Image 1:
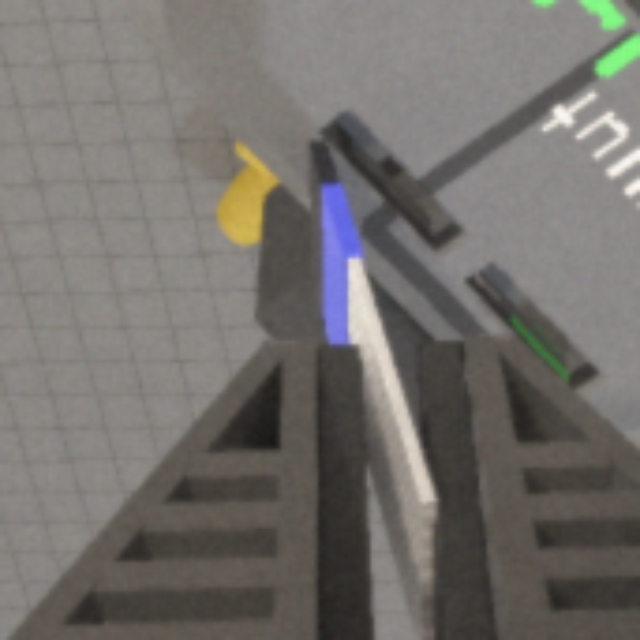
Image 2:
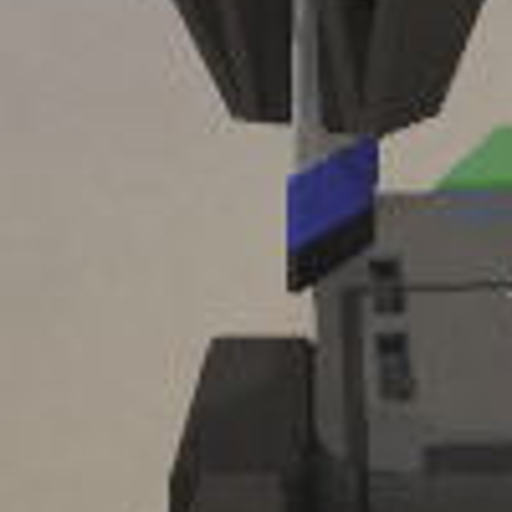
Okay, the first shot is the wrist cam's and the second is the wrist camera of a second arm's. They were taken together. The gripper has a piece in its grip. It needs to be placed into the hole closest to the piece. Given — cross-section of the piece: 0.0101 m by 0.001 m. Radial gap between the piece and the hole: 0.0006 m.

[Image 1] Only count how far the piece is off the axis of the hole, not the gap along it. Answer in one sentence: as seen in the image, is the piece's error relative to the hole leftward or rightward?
Its error is leftward.
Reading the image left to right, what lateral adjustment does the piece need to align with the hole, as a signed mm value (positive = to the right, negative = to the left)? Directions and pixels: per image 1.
+4.5 mm
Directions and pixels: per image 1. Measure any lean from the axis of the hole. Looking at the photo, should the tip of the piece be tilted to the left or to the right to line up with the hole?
To the right.
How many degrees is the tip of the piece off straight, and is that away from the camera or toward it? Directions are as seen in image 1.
5°, toward the camera
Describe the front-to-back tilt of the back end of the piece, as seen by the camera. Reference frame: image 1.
Leaning away from the camera
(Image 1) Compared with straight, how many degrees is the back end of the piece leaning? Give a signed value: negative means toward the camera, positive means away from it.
+5°
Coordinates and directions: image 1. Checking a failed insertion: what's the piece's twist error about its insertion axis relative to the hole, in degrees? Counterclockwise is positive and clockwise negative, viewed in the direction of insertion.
-37°
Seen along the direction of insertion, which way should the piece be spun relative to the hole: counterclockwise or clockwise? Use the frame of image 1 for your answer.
It should be spun counterclockwise.
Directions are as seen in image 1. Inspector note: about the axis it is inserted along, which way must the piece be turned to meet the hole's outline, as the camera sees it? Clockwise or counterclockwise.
counterclockwise
